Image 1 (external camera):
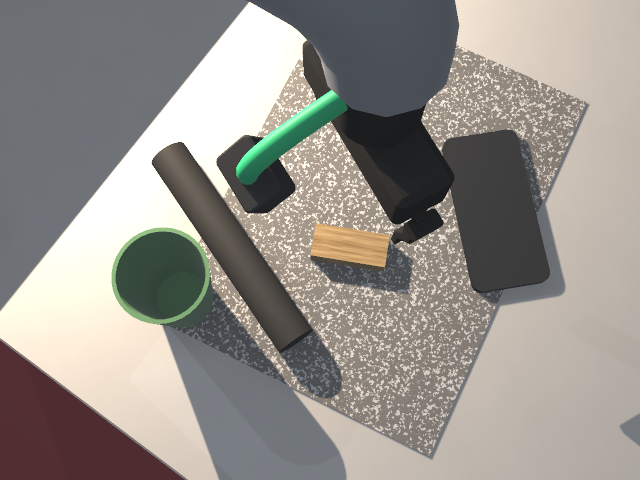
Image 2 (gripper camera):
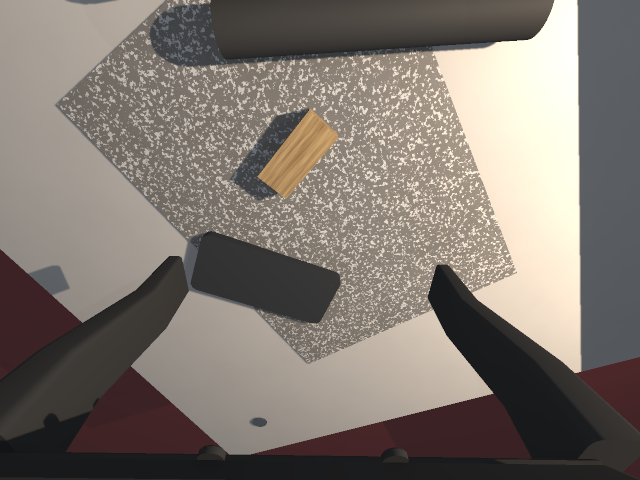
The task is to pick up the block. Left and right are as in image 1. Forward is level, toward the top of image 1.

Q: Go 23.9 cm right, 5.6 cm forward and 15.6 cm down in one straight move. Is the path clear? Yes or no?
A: Yes
